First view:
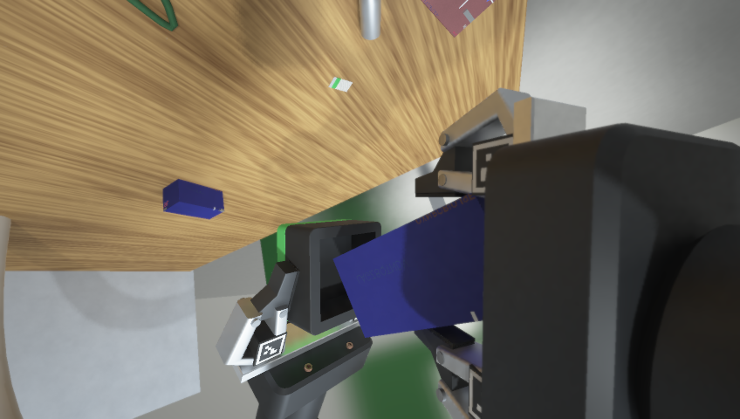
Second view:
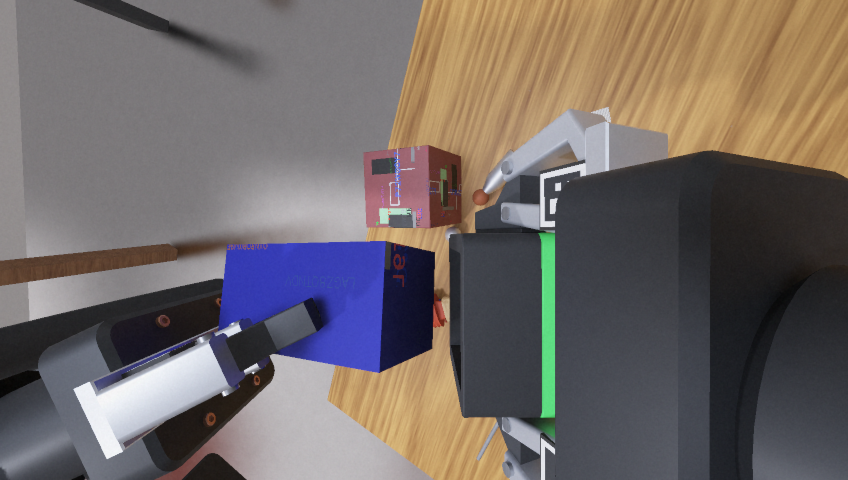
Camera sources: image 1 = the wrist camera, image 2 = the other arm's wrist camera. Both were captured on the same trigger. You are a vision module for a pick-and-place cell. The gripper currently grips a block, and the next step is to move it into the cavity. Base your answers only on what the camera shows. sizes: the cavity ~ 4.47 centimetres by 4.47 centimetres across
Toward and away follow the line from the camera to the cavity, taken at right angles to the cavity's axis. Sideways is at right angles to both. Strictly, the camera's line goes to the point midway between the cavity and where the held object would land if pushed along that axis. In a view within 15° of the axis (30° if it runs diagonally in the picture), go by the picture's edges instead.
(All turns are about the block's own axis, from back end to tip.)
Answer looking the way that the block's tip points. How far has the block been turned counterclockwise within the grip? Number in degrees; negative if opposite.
8

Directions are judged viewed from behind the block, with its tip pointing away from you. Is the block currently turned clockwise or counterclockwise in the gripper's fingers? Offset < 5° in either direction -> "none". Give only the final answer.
Counterclockwise

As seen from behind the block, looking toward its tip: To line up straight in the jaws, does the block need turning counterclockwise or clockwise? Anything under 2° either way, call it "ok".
Clockwise

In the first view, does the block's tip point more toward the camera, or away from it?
Away
